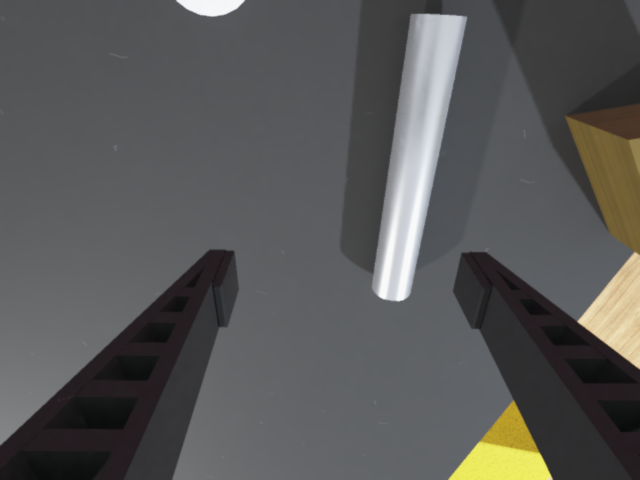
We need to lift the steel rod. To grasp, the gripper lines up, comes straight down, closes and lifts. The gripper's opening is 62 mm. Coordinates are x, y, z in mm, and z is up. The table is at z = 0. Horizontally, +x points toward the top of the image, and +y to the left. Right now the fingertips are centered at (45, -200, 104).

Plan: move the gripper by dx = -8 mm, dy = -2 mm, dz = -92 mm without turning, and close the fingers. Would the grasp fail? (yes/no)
yes
